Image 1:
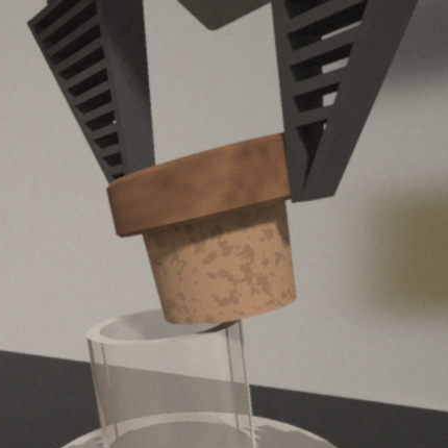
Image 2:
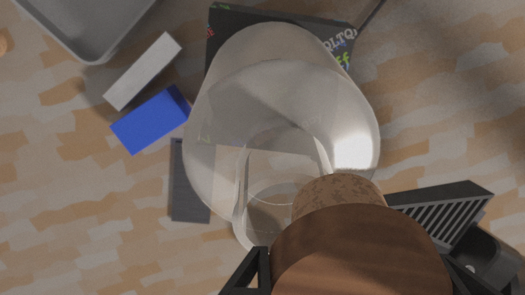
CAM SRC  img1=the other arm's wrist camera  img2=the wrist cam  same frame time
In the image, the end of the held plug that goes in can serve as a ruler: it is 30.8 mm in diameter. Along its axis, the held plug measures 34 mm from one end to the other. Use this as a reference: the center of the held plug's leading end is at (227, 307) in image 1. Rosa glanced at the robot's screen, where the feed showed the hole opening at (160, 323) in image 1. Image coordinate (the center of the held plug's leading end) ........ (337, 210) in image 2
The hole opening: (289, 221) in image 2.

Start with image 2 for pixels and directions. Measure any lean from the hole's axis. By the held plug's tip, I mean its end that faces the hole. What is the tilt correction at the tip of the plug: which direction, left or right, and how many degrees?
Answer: Left, 4.0°
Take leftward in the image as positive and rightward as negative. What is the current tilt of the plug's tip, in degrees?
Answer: -4.0°
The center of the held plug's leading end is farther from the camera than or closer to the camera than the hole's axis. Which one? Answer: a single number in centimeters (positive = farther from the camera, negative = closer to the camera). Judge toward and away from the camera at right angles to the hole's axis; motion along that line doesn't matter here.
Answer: -0.3
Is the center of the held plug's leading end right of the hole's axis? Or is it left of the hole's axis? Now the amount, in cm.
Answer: 1.6 cm right
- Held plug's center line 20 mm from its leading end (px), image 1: (211, 222)
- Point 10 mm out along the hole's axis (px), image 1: (155, 284)
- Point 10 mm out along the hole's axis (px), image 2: (291, 242)
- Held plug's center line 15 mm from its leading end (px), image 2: (345, 245)
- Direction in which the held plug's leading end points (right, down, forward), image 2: [0.05, -0.51, 0.86]
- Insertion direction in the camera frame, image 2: [-0.01, -0.47, 0.88]
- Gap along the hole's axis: 0.3 cm
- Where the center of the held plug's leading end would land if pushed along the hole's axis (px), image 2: (335, 204)
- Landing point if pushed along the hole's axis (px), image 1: (228, 319)
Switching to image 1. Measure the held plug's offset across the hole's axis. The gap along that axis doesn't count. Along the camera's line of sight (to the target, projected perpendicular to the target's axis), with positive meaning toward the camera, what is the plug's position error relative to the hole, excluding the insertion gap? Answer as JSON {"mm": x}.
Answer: {"mm": 4}
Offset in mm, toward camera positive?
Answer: 4 mm
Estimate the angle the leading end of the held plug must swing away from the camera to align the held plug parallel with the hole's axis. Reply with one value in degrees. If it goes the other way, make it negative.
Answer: 0.6
